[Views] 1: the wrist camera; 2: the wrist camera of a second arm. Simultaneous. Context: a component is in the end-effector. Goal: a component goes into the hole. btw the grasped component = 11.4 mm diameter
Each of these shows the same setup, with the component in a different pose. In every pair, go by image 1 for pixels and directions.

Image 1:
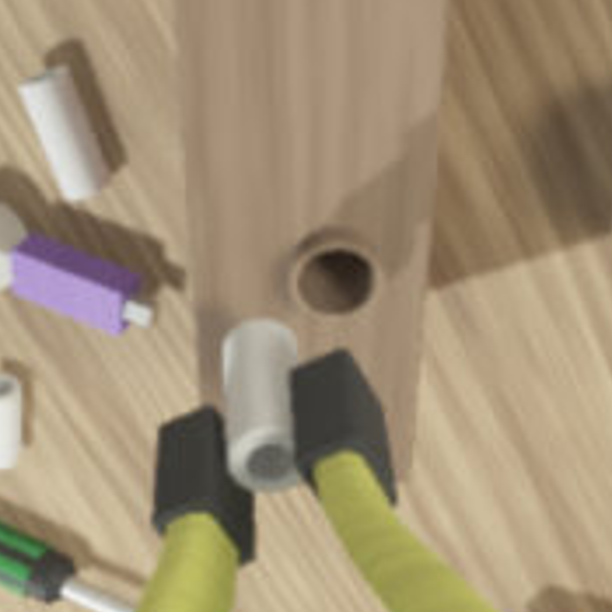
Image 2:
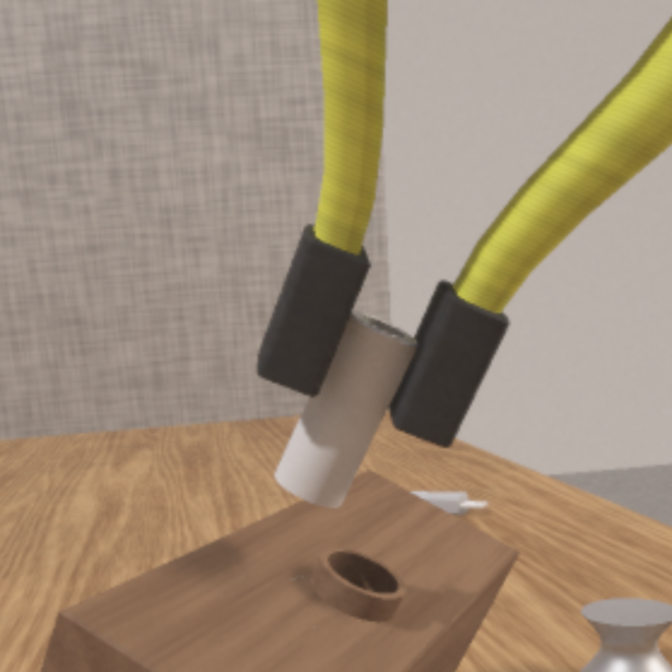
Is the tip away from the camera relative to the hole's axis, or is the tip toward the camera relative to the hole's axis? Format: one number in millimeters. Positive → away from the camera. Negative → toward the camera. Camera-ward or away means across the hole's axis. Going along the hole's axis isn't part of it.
4.6

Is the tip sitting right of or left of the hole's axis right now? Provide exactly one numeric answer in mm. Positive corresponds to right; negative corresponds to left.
-12.8
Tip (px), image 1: (260, 350)
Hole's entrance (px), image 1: (336, 282)
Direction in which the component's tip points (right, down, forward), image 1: [-0.11, -0.58, 0.81]

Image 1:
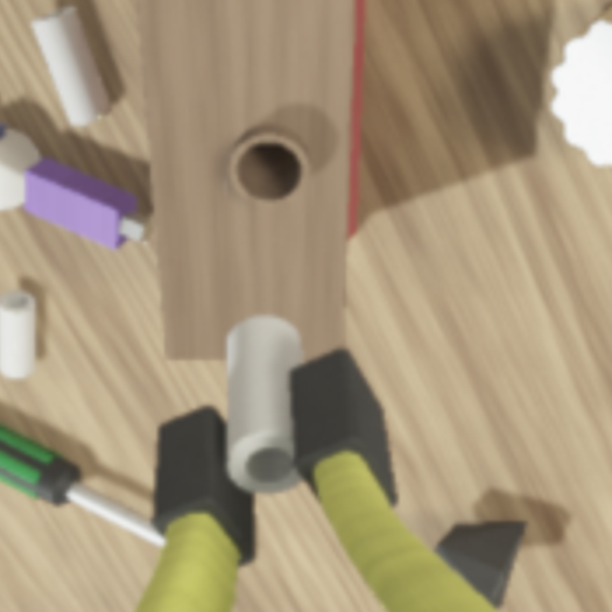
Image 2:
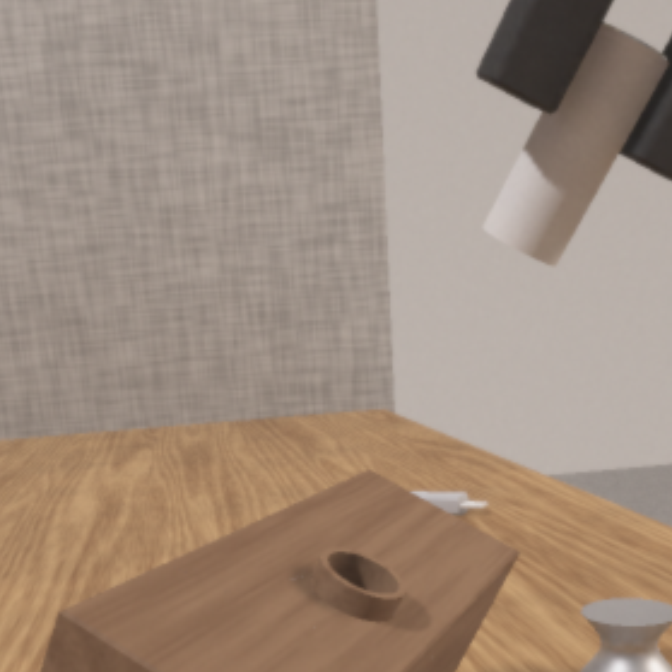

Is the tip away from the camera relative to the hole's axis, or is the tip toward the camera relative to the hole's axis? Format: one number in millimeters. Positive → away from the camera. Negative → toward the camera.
1.3

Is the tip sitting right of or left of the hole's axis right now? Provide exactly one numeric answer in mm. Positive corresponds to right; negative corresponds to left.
0.8
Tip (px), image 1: (263, 346)
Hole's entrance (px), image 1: (269, 171)
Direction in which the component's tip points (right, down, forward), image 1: [-0.09, -0.62, 0.78]

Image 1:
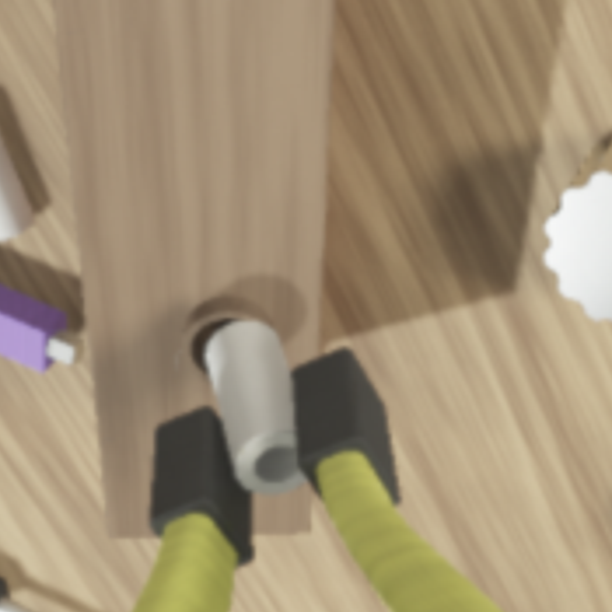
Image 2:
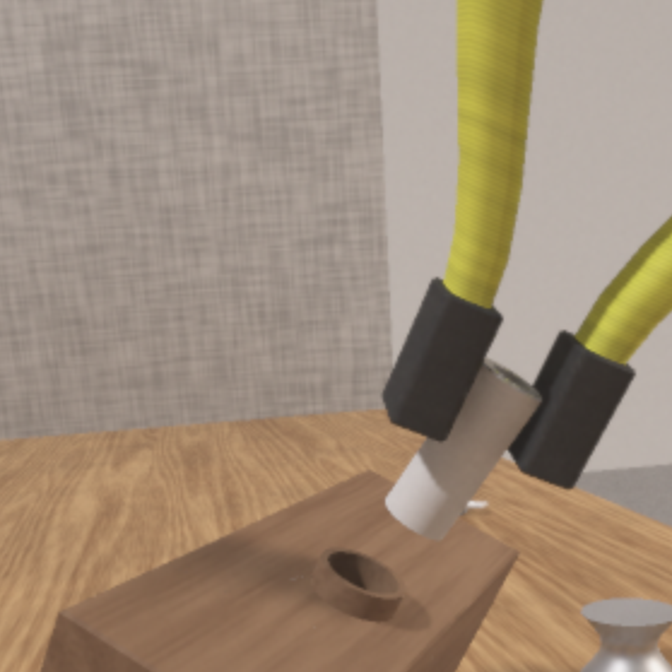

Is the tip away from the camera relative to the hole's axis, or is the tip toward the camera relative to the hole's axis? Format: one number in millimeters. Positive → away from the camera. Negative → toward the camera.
-6.9

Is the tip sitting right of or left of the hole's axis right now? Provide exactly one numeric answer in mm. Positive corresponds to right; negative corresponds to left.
2.4
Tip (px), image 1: (244, 352)
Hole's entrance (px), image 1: (228, 349)
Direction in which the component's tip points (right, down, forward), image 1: [-0.24, -0.58, 0.78]

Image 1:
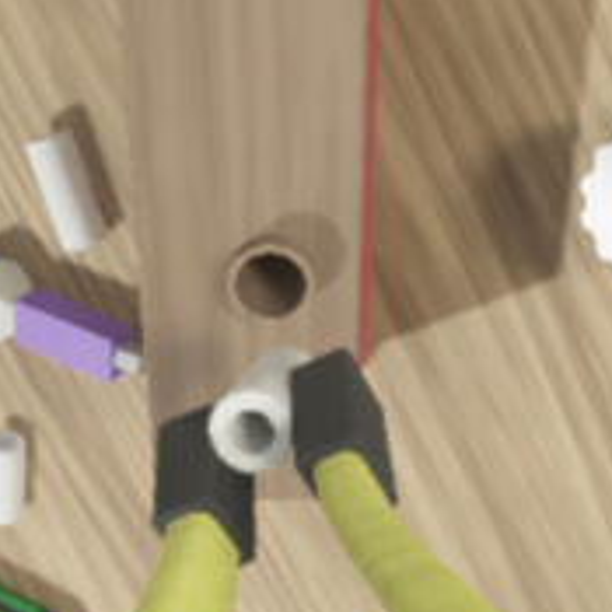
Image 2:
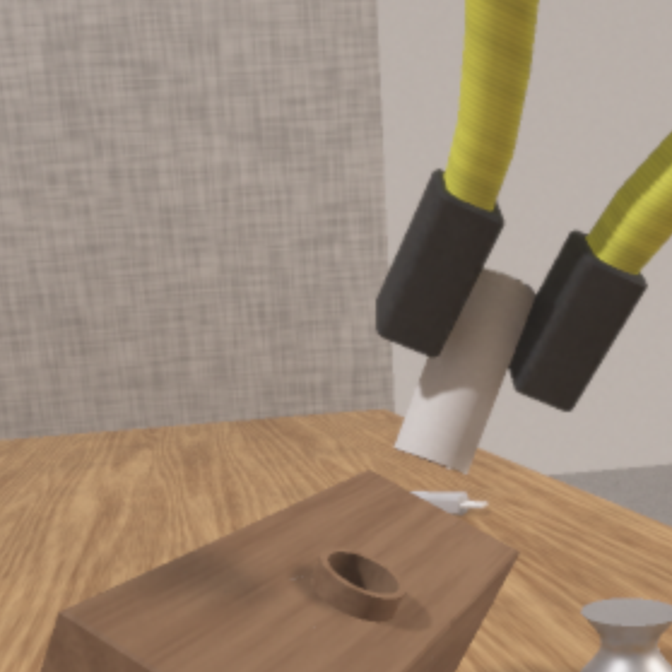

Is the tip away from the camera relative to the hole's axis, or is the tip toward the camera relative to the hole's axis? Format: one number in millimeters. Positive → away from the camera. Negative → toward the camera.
5.4

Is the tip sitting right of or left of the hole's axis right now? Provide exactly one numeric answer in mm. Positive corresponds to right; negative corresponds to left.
3.7
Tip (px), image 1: (286, 383)
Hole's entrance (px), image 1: (270, 285)
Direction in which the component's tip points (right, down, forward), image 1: [0.12, -0.24, 0.96]
